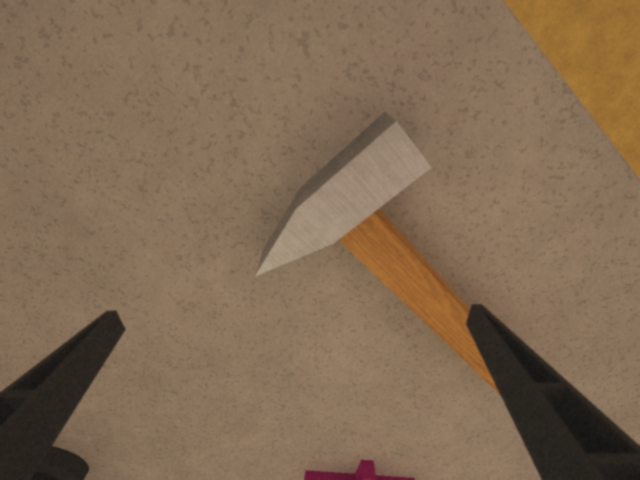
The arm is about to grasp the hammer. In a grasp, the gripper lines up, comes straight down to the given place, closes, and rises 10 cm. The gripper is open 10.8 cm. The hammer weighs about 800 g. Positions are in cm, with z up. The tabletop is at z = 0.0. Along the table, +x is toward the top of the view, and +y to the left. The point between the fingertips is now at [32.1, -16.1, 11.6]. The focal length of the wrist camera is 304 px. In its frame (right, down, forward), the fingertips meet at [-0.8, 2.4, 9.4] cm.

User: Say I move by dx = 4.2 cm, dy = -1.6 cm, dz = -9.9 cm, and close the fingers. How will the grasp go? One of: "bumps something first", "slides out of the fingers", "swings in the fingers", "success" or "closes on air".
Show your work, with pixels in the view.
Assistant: Open fingertips: [232, 122] and [439, 117]
Their height above the table: 1.7 cm
Way in: clear.
The fingers overlap it by 1.4 cm from their tips.
They meet a corner or a slope.
That's too steep for friction to hold.
Answer: slides out of the fingers
